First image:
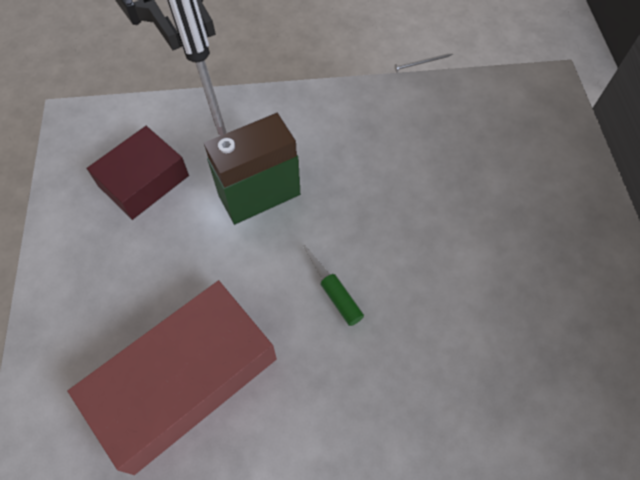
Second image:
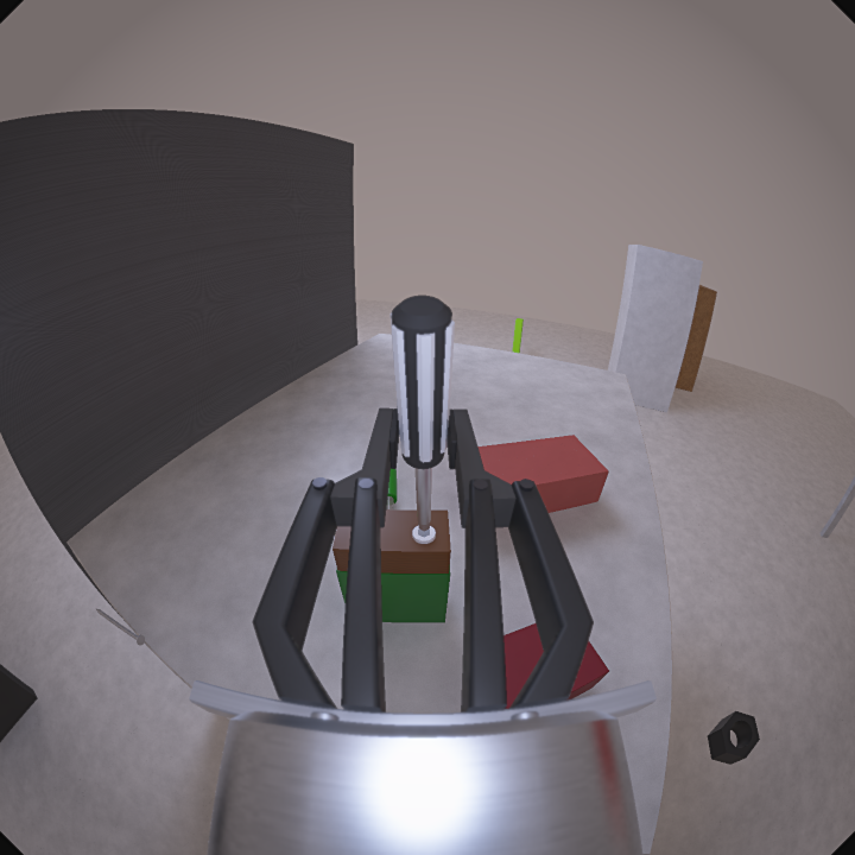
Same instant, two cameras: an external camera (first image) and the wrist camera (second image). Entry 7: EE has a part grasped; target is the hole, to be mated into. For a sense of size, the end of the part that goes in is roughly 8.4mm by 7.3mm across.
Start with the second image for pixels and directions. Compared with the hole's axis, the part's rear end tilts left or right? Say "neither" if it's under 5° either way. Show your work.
Leading end at (424, 526)
50 mm back along its center line: (423, 484)
If it were straight, that would be at (425, 464)
The difference has a component of 1.3 px left
At about 1.83 px/mm, that's 1.3 / 1.83 = 0.7 mm
Its rear end leans asin(0.7 / 50) = 1° that way, so its leading end points right
So: neither
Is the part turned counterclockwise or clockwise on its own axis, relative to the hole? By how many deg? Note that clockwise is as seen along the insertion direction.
Can't tell exactly from this view: probably between 10° clockwise and 21° counterclockwise. I'd look again from closer, or from another side.
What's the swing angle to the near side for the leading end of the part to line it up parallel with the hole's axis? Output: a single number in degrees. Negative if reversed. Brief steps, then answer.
Leading end at (424, 526)
50 mm back along its center line: (423, 484)
If it were straight, that would be at (425, 464)
The difference has a component of 17.2 px to the near side
At about 1.12 px/mm, that's 17.2 / 1.12 = 15.4 mm
Its rear end leans asin(15.4 / 50) = 18° that way, so its leading end points to the far side
So: 18
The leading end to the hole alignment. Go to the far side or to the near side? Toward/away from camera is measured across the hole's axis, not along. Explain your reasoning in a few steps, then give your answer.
The second image: leading end at (424, 526), hole at (424, 532)
The first image: leading end at (222, 133), hole at (226, 144)
Let g be the gap along the axis, d the offset away from the second image's camera, and s the offset to the right in the second image
s ≈ 0.0 mm
In the second image it looks 4.1 mm out along the axis: 0.68 g + 0.73 d = 4.1
In the first image it looks 10.6 mm out along the axis: 0.62 g - 0.77 d - 0.16 s = 10.6
Solving: g = 11.2 mm, d = -4.8 mm
So: Far side
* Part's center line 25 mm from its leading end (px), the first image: (215, 110)
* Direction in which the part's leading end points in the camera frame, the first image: [0.13, 0.69, 0.72]
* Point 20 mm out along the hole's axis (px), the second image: (424, 511)
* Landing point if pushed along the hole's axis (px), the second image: (423, 537)
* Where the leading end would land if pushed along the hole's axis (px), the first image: (224, 140)
